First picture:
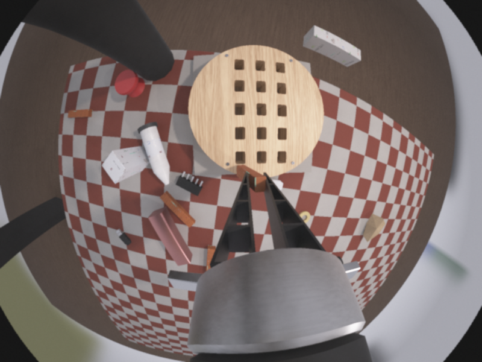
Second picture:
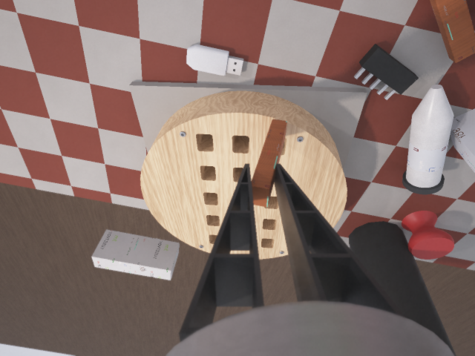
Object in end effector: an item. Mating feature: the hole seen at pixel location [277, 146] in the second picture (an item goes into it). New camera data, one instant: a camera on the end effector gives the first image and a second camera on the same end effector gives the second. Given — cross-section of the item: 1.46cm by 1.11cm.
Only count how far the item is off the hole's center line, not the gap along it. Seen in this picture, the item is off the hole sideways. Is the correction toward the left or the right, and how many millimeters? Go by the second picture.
Toward the left, 1.4 mm
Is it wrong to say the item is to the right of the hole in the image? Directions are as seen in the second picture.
No
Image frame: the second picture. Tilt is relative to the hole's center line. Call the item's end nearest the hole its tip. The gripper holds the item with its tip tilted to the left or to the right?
The tip is tilted to the right.
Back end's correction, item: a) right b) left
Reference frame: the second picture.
a
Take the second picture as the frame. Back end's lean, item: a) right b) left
b
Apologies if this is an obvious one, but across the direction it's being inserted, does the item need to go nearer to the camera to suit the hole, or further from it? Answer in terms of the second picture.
further
